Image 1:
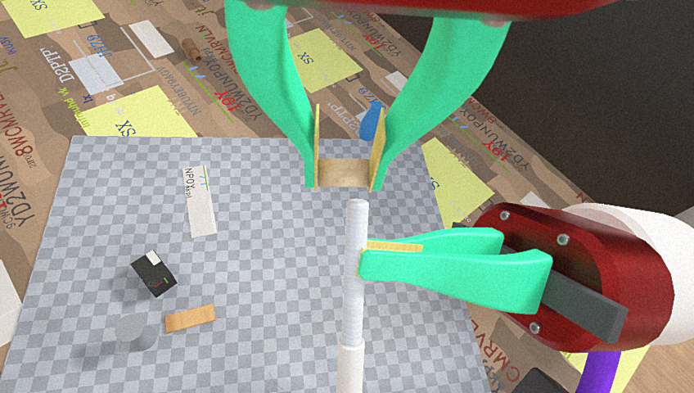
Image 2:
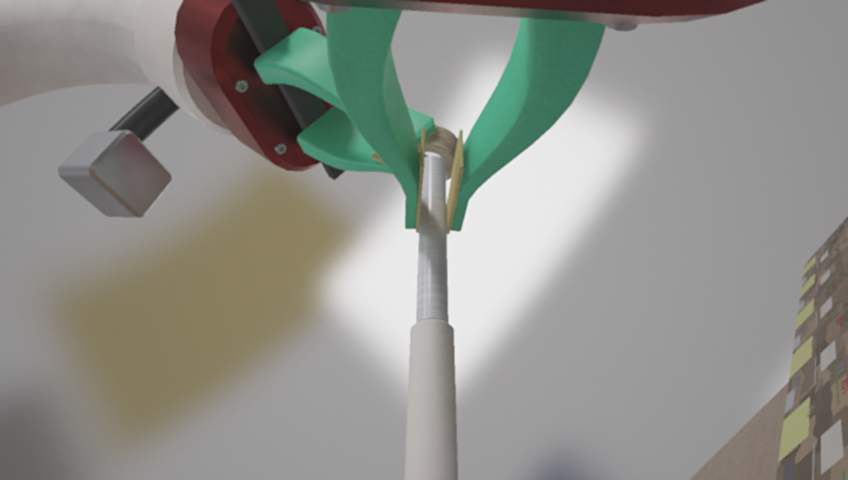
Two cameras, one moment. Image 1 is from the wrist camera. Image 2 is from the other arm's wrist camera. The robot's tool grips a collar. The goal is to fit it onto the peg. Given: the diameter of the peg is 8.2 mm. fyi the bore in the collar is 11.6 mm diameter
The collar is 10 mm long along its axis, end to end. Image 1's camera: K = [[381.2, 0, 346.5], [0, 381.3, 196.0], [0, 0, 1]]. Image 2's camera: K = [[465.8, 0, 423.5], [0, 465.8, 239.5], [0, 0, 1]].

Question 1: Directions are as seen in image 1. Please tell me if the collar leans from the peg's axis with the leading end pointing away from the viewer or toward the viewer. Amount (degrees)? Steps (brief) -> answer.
If it were straight, the collar would be seen about 77° from end-on
It's seen about 89° from end-on
Its tail end leans 89 - 77 = 12° away from the viewer, so its leading end points toward the viewer
So: toward, 12°

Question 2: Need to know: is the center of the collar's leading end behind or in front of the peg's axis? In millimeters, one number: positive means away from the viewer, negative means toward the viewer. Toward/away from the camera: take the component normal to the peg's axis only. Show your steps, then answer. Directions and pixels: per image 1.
Image 1: leading end at [343, 186], peg at [357, 201]
Image 2: leading end at [429, 164], peg at [433, 163]
Let g be the gap along the axis, d the offset away from image 1's camera, and s the offset to the right in image 1
s ≈ -5.4 mm
In image 1 it looks 4.9 mm out along the axis: 0.97 g + 0.25 d + 0.01 s = 4.9
In image 2 it looks -1.2 mm across the axis (right is positive): 0.96 d - 0.28 s = -1.2
Solving: g = 5.8 mm, d = -2.8 mm
So: -2.8

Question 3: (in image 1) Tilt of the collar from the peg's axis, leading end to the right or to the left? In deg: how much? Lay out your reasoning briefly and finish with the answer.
Leading end at [343, 186]
10 mm back along its center line: [343, 158]
If it were straight, that would be at [344, 159]
The difference has a component of 1.1 px to the left
At about 2.82 px/mm, that's 1.1 / 2.82 = 0.4 mm
Its tail end leans asin(0.4 / 10) = 2° that way, so its leading end points to the right
So: right, 2°
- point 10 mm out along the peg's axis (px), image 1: [358, 174]
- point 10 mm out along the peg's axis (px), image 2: [433, 143]
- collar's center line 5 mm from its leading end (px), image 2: [432, 154]
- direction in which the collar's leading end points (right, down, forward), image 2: [-0.22, 0.78, -0.58]
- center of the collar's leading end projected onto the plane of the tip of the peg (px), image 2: [429, 176]
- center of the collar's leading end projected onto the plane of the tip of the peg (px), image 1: [342, 202]

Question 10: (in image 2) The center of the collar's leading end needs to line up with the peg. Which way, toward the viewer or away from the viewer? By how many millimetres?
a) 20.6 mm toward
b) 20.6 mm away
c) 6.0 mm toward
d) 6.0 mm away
c

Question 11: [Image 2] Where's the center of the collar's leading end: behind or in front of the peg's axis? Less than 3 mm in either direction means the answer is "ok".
behind

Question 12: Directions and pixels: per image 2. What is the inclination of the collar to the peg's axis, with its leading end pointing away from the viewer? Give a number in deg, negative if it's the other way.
1

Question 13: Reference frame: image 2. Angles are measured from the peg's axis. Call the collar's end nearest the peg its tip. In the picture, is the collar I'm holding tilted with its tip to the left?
Yes

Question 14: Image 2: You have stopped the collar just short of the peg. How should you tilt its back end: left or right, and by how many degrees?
Left, 12°
